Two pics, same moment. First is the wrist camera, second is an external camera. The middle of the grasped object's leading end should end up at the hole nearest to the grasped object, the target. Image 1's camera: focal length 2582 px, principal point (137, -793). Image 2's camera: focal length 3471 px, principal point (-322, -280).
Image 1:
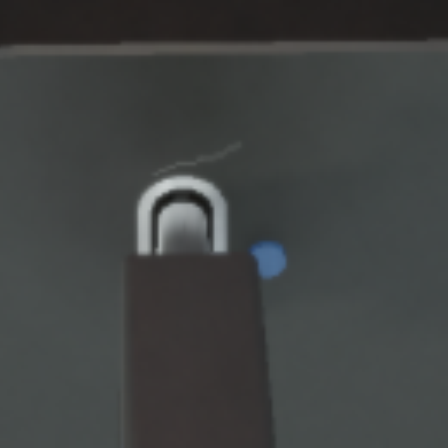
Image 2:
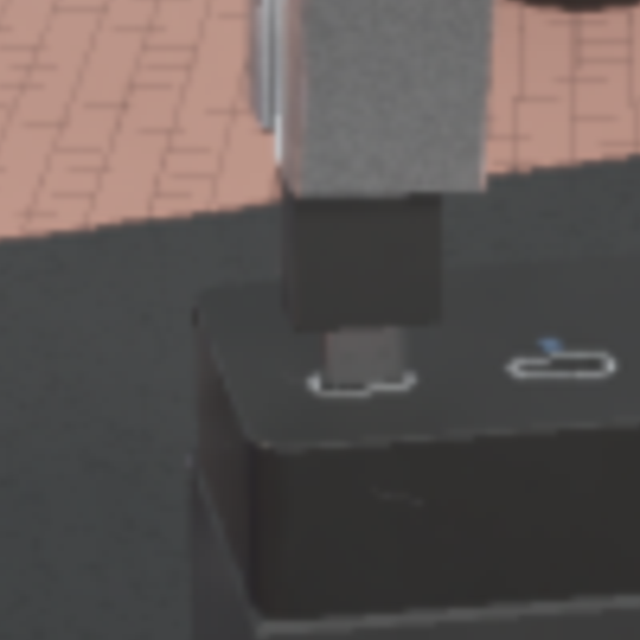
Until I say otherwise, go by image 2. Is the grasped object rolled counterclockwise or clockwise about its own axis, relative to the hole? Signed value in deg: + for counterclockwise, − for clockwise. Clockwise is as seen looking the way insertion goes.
0
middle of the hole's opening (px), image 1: (181, 257)
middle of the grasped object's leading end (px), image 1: (181, 263)
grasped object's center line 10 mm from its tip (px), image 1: (189, 414)
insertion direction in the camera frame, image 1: [-0.03, -0.34, 0.94]
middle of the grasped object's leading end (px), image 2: (363, 380)
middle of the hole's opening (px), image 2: (361, 382)
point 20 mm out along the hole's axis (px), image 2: (357, 195)
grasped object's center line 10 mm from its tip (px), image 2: (362, 287)
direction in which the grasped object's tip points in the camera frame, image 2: [0.06, 0.96, 0.26]
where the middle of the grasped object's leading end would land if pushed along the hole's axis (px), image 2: (363, 381)
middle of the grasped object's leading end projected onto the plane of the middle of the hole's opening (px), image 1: (181, 260)
